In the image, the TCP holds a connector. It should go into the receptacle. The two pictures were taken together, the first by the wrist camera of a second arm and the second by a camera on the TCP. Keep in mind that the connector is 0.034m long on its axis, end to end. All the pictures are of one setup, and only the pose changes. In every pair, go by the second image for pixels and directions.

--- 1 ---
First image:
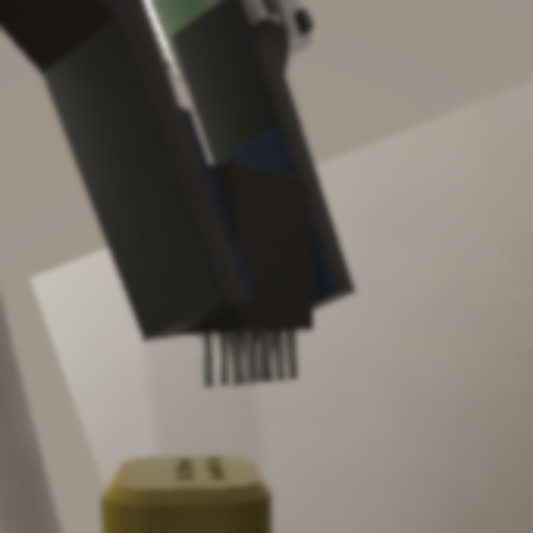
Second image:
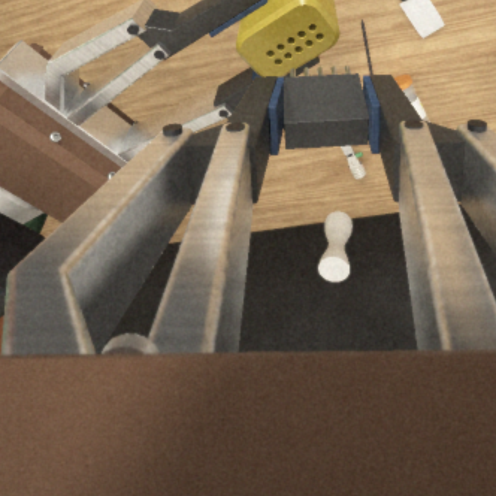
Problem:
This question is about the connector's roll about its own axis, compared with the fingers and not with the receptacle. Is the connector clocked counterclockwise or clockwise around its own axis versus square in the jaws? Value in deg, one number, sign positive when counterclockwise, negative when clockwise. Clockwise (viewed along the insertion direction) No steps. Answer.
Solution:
0.3

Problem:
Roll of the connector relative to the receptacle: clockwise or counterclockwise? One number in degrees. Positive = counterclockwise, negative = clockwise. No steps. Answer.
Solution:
-33.0

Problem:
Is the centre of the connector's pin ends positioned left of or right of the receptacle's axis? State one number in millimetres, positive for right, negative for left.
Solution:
9

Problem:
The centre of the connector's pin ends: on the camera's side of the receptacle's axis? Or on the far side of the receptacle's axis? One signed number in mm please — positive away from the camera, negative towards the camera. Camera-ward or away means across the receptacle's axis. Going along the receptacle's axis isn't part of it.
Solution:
5
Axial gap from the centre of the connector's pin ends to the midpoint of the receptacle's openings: 14 mm

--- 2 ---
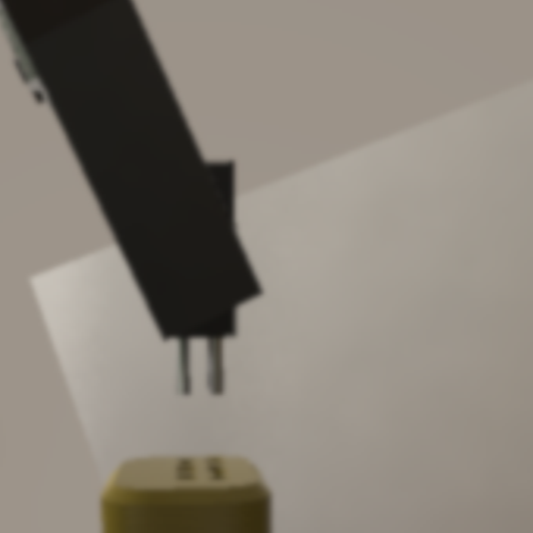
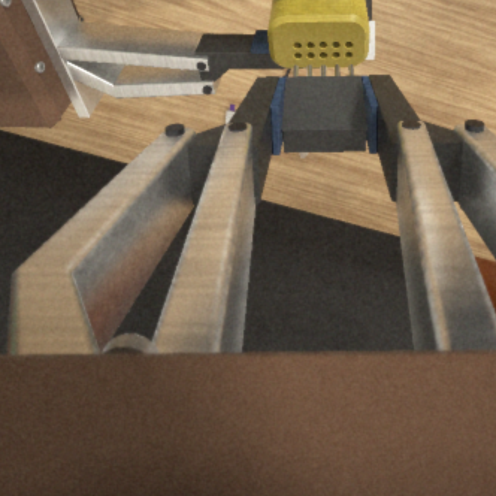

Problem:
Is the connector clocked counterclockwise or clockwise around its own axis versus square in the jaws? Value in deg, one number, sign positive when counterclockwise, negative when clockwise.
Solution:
0.0

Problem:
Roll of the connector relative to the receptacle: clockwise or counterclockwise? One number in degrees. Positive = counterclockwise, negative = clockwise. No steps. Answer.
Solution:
0.0

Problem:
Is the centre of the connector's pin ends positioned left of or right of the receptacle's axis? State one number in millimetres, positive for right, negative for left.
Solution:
0

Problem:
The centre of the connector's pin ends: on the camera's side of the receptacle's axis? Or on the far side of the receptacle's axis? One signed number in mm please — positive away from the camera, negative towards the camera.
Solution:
0
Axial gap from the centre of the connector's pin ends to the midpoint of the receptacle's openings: 13 mm

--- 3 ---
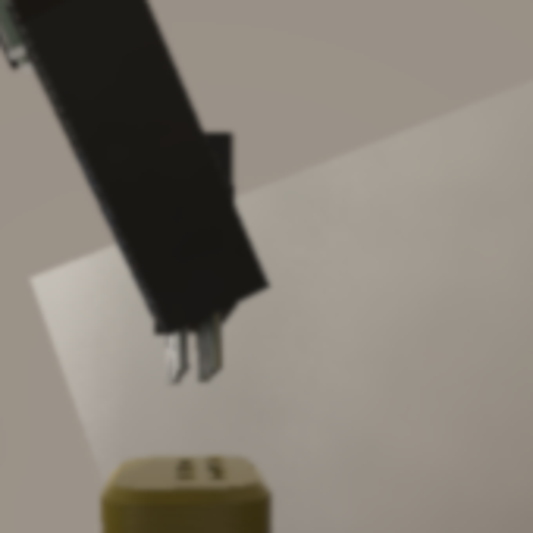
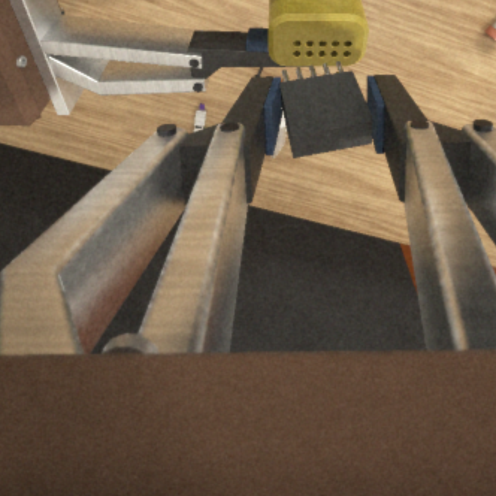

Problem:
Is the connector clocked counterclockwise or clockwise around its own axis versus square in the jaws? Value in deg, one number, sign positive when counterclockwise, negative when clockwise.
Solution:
0.0

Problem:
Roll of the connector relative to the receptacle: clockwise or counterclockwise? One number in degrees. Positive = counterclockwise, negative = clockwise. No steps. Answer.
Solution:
4.3

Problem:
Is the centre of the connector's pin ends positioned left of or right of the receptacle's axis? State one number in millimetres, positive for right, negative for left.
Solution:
-5

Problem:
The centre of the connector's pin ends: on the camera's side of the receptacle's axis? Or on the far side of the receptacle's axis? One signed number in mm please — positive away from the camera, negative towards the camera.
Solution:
-2
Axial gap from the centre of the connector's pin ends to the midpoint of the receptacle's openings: 15 mm

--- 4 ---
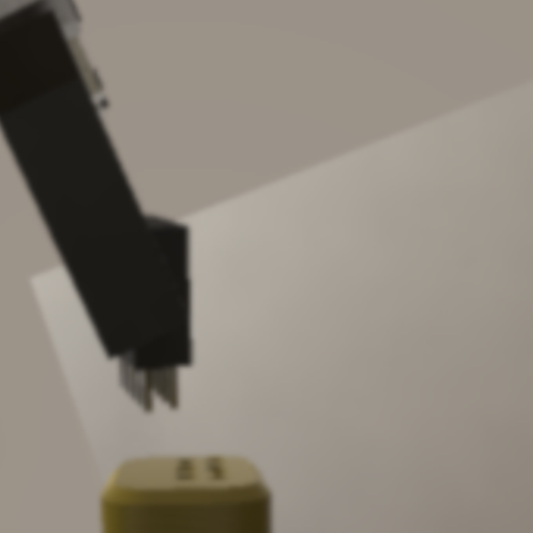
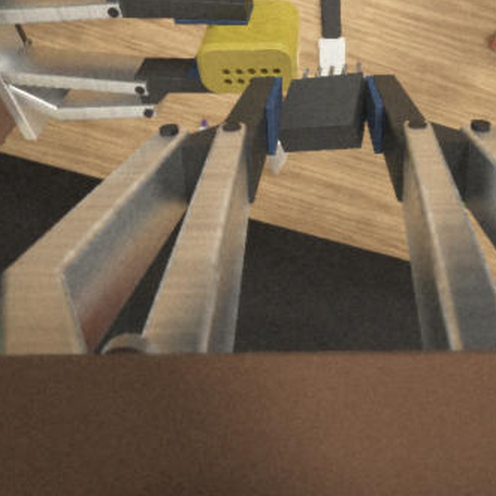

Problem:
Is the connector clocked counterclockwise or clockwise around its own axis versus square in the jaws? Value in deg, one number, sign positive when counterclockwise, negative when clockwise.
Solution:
15.9

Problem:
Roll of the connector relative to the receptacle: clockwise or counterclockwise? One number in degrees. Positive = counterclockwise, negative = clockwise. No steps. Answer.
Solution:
15.9

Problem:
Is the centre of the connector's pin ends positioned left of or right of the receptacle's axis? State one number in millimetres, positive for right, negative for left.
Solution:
32

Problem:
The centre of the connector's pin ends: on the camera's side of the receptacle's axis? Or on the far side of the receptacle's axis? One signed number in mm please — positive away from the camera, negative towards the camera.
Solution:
-13
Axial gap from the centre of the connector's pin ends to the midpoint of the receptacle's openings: 10 mm
